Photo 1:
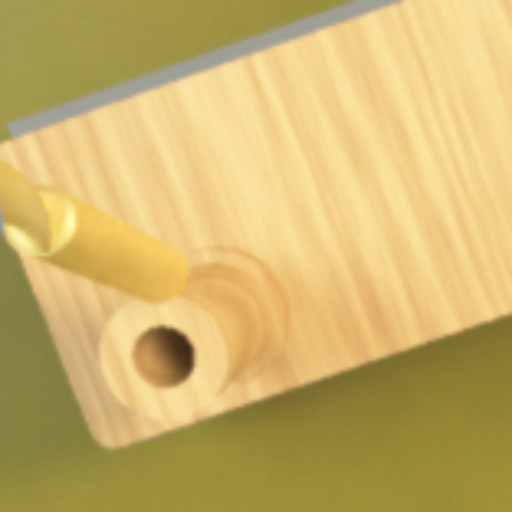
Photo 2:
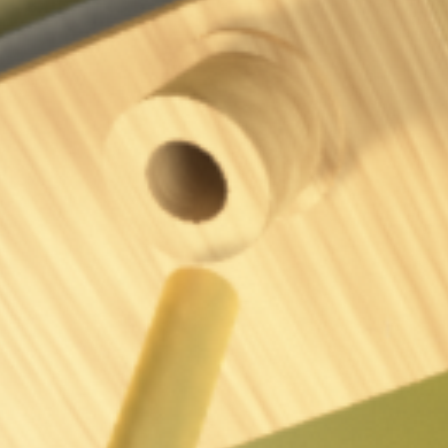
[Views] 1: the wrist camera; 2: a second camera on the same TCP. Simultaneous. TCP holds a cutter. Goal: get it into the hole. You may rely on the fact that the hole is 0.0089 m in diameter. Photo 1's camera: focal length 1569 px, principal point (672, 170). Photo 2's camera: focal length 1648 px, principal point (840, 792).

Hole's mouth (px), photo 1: (163, 357)
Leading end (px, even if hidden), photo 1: (160, 275)
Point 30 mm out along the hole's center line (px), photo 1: (81, 416)
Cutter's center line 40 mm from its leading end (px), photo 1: (40, 220)
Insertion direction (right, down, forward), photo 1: [0.01, -0.12, 0.99]
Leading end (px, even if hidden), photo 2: (203, 291)
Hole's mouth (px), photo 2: (187, 182)
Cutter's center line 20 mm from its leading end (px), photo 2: (164, 411)
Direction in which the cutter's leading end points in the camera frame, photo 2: [-0.02, -0.81, 0.58]
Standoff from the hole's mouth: 1.2 mm
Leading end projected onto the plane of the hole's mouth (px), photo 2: (207, 288)
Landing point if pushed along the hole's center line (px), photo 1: (163, 273)

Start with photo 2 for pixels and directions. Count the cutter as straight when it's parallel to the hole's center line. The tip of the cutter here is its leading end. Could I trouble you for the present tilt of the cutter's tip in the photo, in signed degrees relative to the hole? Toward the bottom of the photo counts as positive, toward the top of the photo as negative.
-19.3°

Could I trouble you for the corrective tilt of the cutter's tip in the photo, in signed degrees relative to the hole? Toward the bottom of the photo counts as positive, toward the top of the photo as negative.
+19.3°

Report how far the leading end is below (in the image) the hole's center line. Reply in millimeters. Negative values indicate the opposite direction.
11.7

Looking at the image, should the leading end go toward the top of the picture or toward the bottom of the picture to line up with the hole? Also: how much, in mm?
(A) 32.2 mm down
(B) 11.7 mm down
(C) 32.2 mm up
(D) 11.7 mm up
D
